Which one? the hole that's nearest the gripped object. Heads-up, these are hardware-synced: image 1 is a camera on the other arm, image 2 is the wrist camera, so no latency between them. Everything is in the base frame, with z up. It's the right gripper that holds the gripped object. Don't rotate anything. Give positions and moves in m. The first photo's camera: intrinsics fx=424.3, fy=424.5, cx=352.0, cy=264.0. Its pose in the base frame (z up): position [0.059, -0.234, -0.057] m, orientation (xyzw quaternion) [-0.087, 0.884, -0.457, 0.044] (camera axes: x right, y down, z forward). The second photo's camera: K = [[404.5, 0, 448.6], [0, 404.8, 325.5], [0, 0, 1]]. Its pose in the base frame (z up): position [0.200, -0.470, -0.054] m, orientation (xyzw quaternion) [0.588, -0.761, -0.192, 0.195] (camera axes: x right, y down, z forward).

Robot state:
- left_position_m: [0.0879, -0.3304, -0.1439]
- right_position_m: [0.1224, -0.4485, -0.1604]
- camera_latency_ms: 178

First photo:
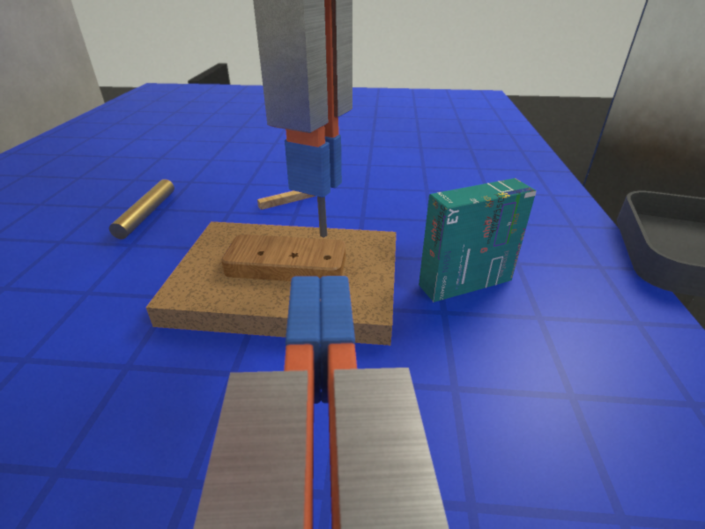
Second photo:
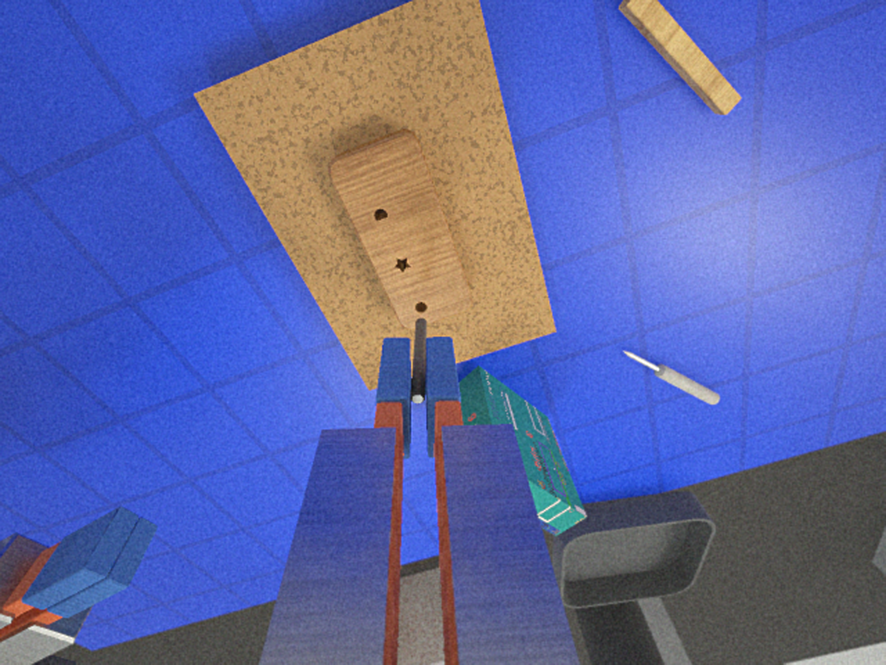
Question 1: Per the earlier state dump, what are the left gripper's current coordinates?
[0.0879, -0.3304, -0.1439]

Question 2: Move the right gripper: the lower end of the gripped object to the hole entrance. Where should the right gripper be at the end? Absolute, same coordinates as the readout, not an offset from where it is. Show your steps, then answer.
Now at [0.1224, -0.4485, -0.1604]
Move by [-0.0019, 0.0005, -0.0153]
x: 0.1224 - 0.0019 = 0.1205
y: -0.4485 + 0.0005 = -0.4480
z: -0.1604 - 0.0153 = -0.1757
Final answer: [0.1205, -0.4480, -0.1757]

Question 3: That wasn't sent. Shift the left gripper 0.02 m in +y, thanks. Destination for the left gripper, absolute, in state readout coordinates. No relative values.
[0.0879, -0.3104, -0.1439]
